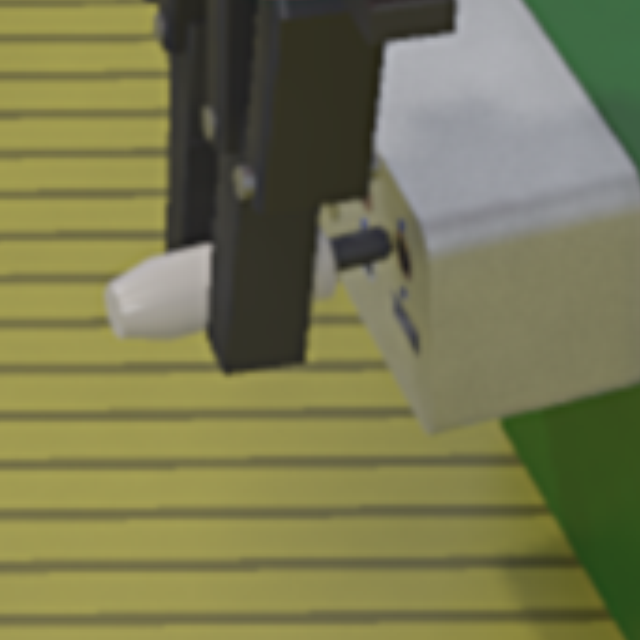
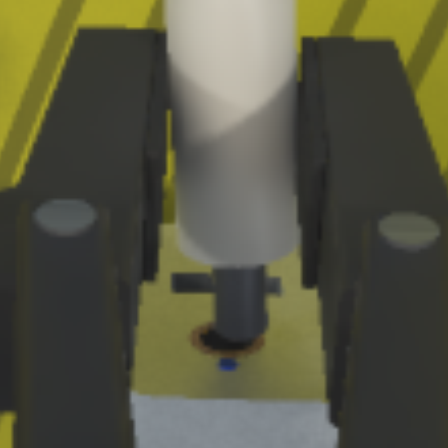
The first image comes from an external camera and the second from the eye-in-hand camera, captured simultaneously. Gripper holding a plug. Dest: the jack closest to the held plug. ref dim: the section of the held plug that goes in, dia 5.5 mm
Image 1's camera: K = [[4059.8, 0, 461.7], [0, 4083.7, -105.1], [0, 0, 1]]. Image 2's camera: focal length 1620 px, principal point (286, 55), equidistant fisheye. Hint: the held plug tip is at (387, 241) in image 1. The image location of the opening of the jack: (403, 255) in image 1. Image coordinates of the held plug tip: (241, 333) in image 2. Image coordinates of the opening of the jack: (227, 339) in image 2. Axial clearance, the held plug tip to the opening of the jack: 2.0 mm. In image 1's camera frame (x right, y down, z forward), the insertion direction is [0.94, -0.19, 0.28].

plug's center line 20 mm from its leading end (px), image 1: (264, 273)
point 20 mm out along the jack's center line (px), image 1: (277, 285)
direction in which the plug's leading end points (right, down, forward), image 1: [0.91, -0.21, 0.36]
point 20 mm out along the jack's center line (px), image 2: (235, 163)
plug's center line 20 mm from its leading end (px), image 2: (235, 157)
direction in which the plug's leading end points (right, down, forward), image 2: [0.02, 0.94, 0.35]
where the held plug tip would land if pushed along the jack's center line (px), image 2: (240, 349)
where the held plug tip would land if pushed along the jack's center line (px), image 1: (399, 238)
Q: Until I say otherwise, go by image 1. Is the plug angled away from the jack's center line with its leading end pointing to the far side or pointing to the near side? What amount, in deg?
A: 5 degrees to the far side
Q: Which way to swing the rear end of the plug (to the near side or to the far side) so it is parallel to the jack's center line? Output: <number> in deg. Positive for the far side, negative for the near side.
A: 5
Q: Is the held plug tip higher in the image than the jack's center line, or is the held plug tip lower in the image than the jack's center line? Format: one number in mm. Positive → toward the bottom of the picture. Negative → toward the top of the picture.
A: -2.6
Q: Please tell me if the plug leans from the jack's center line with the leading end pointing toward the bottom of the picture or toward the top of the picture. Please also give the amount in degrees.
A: 1 degree up
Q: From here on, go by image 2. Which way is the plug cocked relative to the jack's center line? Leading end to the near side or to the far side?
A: far side
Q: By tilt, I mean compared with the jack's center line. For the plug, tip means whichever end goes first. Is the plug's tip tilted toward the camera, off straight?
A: No.
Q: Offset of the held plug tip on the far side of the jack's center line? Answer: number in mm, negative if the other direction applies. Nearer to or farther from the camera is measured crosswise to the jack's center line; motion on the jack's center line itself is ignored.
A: -2.2
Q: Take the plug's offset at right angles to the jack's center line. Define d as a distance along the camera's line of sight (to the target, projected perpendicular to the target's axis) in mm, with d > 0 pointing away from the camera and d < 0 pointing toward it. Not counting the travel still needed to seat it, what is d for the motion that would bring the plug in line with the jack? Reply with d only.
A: 2.2
